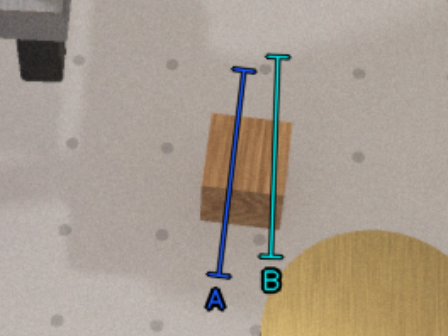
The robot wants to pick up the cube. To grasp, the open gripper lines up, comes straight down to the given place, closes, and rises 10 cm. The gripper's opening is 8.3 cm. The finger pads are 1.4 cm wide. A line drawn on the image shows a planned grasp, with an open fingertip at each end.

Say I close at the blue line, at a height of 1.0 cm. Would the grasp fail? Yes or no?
No
